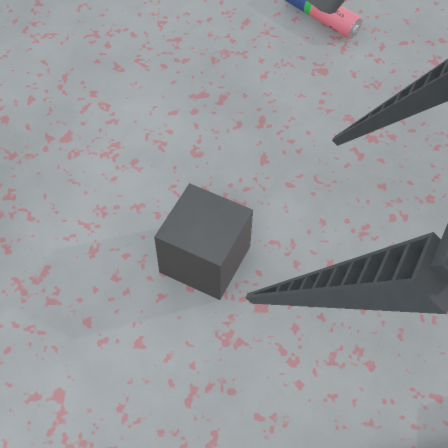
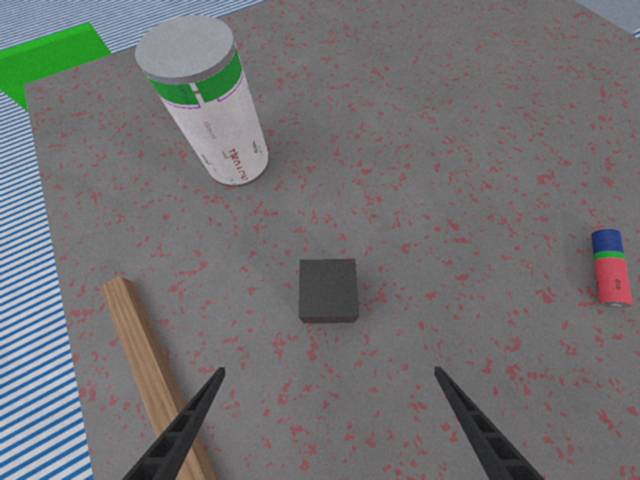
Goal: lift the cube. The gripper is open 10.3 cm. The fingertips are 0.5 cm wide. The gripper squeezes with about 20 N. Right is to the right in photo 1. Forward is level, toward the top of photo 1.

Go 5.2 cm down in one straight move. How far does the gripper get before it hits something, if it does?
All the way
